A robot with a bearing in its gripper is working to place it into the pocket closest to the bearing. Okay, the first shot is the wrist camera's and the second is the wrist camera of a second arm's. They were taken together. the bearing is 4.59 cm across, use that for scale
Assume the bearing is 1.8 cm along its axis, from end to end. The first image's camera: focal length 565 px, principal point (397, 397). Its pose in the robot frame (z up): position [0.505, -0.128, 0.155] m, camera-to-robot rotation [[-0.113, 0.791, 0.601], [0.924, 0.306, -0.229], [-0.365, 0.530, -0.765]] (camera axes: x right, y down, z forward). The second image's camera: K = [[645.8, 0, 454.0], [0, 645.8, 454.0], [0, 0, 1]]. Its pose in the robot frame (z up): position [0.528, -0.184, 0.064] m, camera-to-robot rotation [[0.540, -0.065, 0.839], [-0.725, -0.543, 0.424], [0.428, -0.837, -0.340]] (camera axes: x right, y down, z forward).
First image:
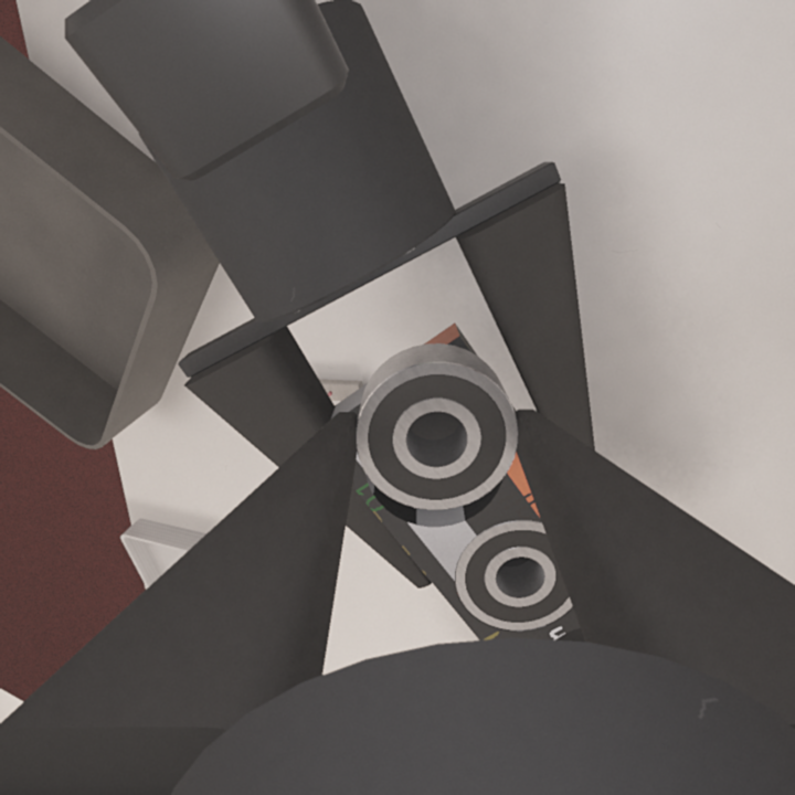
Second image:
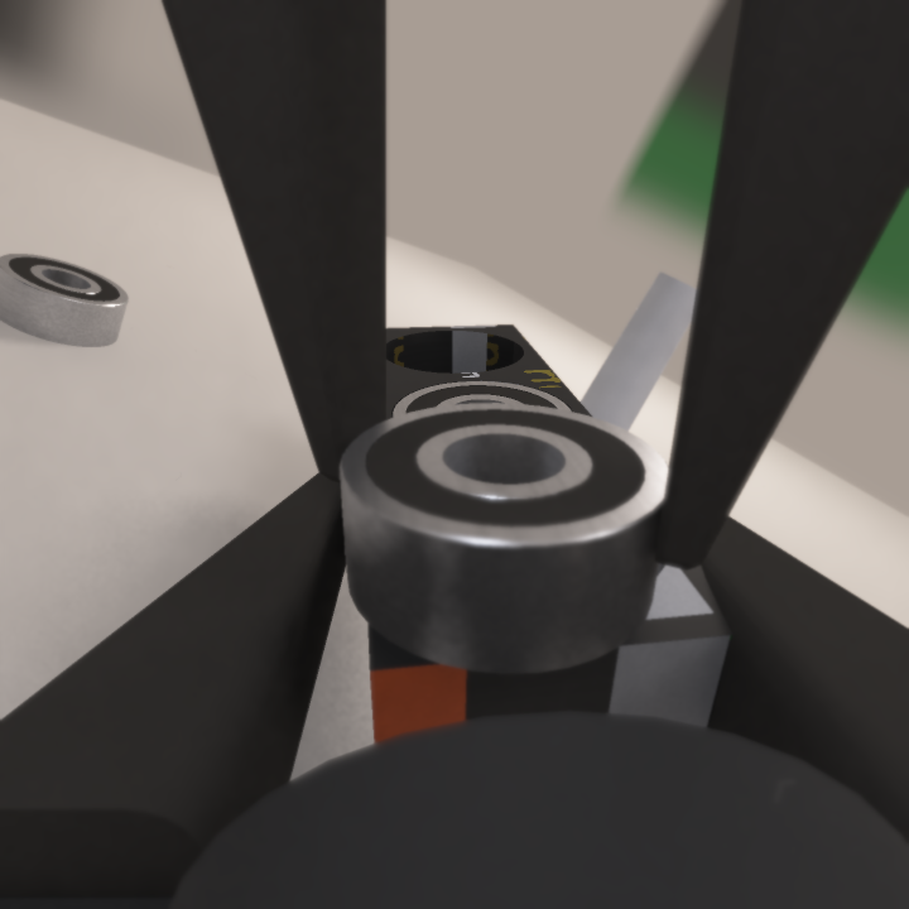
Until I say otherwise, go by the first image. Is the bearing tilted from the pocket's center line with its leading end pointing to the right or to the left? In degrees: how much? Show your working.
Leading end at (433, 414)
10 mm back along its center line: (435, 427)
If it were straight, that would be at (434, 426)
The difference has a component of 0.4 px to the right
At about 3.39 px/mm, that's 0.4 / 3.39 = 0.1 mm
Its tail end leans asin(0.1 / 10) = 1° that way, so its leading end points to the left
Answer: 1° left
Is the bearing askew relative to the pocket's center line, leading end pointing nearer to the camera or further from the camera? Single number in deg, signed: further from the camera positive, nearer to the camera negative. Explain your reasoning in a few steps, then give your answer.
Leading end at (433, 414)
10 mm back along its center line: (435, 427)
If it were straight, that would be at (434, 426)
The difference has a component of 1.1 px further from the camera
At about 3.14 px/mm, that's 1.1 / 3.14 = 0.4 mm
Its tail end leans asin(0.4 / 10) = 2° that way, so its leading end points nearer to the camera
Answer: -2
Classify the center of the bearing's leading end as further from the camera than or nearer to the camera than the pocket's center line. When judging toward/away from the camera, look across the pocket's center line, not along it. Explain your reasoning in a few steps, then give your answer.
The first image: leading end at (433, 414), pocket at (434, 466)
The second image: leading end at (498, 566), pocket at (537, 524)
Let g be the gap along the axis, d the offset away from the first image's camera, and s the offset to the right in the first image
s ≈ 1.1 mm
In the first image it looks -15.9 mm out along the axis: 0.44 g + 0.9 d - 0.01 s = -15.9
In the second image it looks -6.9 mm out along the axis: 0.85 g + 0.52 d + 0.12 s = -6.9
Solving: g = 3.6 mm, d = -19.4 mm
Answer: nearer
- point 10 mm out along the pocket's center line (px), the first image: (435, 480)
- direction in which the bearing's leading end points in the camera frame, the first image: [0.01, -0.36, 0.93]
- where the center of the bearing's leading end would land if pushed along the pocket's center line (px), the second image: (497, 585)
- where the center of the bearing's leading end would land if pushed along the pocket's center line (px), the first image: (433, 410)
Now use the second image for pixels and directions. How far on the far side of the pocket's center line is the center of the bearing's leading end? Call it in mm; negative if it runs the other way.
-18.6
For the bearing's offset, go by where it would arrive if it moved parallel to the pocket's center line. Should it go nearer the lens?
No
